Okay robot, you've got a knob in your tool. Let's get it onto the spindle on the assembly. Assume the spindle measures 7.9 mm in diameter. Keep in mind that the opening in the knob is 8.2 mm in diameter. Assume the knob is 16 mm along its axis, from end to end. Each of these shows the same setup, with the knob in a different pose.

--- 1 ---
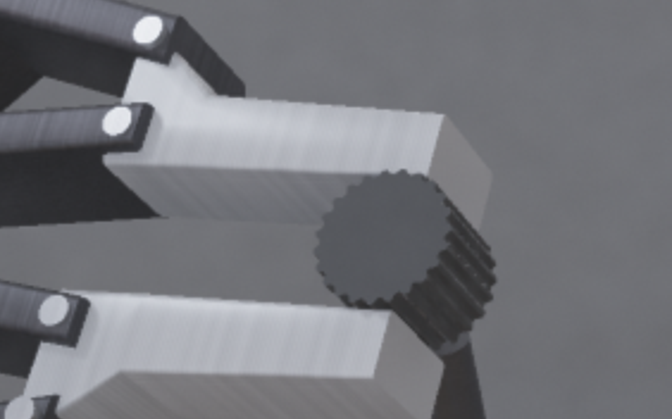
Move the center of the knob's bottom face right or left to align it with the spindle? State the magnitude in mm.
0 mm
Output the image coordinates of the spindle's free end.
(441, 340)
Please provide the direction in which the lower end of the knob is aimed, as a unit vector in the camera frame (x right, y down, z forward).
[0.33, 0.45, 0.83]
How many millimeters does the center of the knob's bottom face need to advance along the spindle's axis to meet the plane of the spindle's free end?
9 mm

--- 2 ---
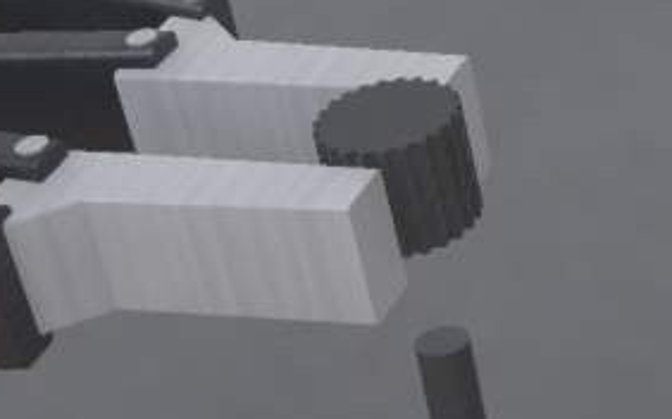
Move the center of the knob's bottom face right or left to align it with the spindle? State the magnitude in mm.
right, 1 mm
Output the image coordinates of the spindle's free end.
(441, 340)
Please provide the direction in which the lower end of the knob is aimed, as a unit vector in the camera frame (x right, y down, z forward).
[0.16, 0.84, 0.52]
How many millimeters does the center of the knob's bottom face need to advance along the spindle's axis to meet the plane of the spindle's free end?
21 mm

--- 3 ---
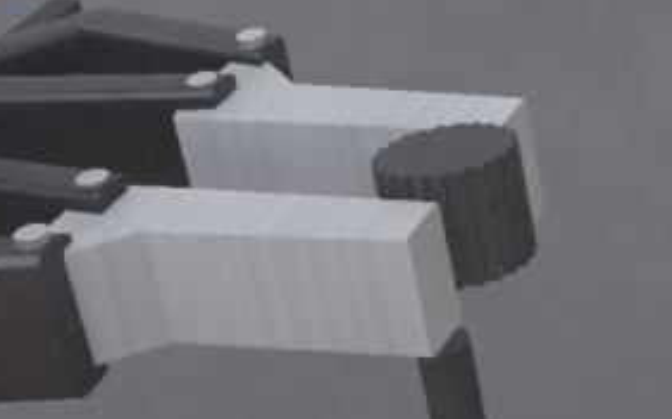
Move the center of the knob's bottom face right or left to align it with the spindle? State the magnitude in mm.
left, 5 mm
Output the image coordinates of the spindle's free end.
(441, 340)
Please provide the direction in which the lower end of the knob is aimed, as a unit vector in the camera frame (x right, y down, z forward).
[0.16, 0.92, 0.37]
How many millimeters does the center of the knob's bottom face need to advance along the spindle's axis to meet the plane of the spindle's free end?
13 mm

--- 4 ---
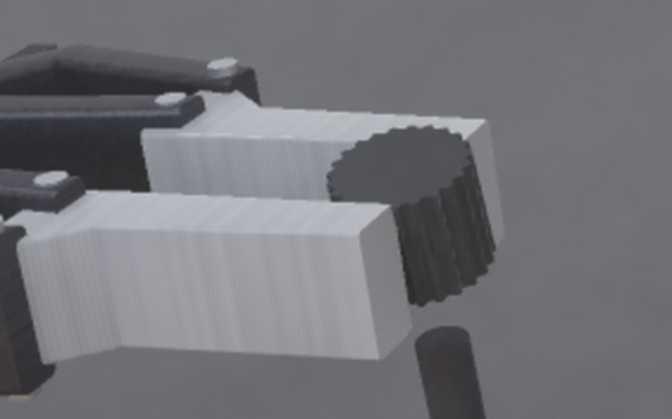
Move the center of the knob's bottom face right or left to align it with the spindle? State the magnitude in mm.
0 mm
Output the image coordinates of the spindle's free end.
(441, 340)
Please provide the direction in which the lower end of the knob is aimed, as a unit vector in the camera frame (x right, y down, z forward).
[0.18, 0.81, 0.56]
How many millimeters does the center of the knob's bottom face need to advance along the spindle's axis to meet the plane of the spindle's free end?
13 mm

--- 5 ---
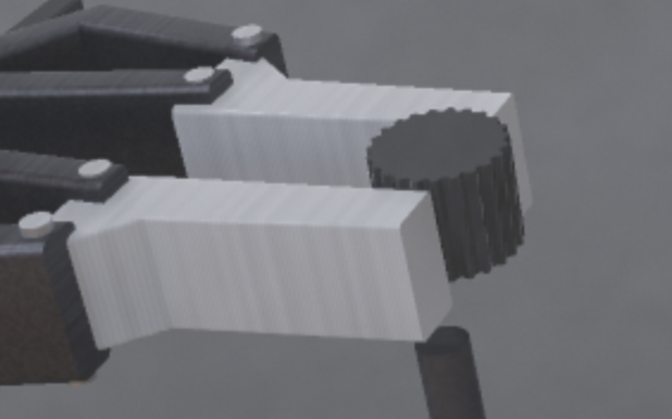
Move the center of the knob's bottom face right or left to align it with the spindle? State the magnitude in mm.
left, 4 mm
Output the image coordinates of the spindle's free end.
(441, 340)
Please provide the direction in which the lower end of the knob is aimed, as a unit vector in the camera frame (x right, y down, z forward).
[0.11, 0.85, 0.52]
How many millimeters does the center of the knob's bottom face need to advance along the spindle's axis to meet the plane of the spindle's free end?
11 mm

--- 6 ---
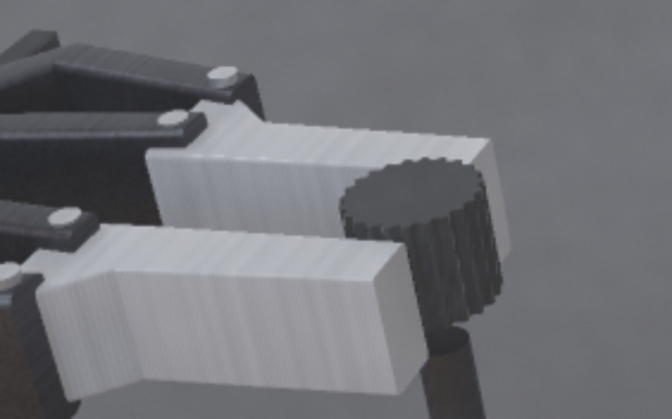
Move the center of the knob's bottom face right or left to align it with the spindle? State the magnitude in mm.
0 mm
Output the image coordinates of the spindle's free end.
(441, 340)
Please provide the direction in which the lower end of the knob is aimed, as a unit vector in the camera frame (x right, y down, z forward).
[0.15, 0.87, 0.47]
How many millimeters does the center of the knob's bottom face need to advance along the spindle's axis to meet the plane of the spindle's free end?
8 mm

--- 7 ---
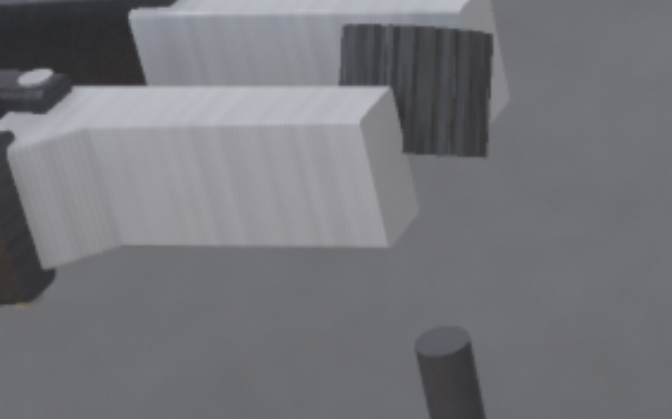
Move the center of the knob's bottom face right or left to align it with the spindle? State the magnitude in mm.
left, 1 mm
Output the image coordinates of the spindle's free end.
(441, 340)
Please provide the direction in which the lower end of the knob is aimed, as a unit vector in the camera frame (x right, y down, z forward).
[-0.06, 1.00, 0.01]
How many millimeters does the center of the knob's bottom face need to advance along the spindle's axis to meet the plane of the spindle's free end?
32 mm

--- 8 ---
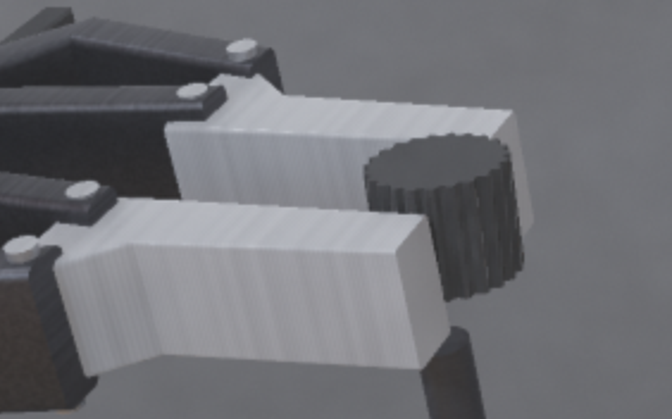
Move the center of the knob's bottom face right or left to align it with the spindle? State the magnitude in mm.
left, 3 mm
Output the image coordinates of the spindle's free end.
(441, 340)
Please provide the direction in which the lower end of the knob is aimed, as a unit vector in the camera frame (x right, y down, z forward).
[0.11, 0.92, 0.39]
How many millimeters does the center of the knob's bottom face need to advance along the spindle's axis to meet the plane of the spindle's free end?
12 mm
